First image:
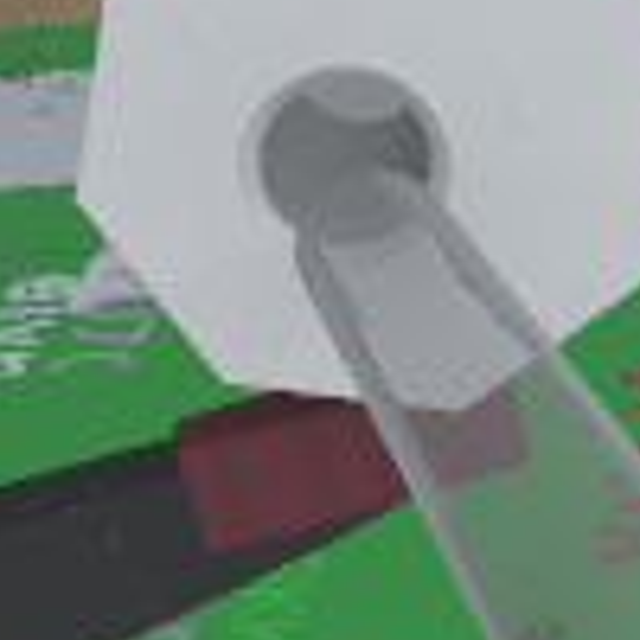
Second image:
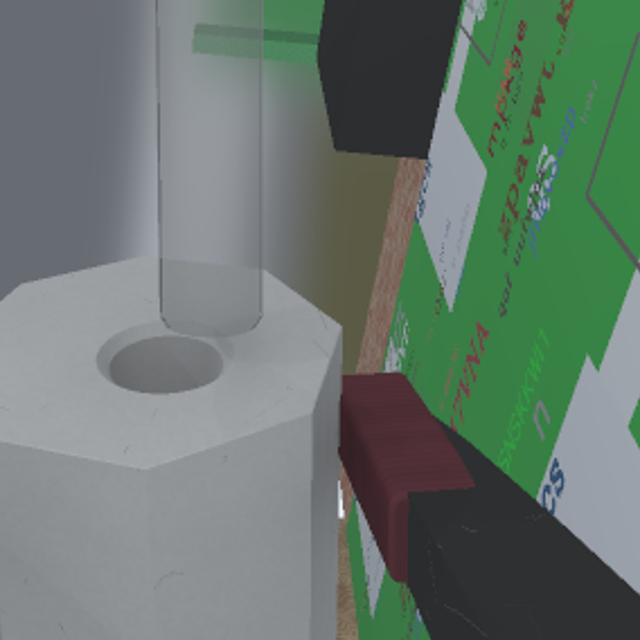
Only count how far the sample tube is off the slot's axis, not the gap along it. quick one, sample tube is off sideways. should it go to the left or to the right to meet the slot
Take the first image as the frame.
to the left

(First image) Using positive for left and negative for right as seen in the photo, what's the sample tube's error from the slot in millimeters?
-2.0 mm

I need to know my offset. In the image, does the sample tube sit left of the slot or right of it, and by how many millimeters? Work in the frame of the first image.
Right of it, 2.0 mm

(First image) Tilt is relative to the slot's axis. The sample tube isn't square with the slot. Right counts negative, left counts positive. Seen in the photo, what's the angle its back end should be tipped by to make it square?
11°

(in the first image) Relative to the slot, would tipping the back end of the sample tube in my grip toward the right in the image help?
No

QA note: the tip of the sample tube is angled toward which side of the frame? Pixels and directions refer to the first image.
Left

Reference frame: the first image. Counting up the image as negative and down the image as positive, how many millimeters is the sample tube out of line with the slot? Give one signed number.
+5.4 mm

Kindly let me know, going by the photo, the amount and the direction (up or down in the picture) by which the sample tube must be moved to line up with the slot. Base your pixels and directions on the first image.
Up, 5.4 mm

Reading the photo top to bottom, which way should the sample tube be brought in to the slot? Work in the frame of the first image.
Toward the top
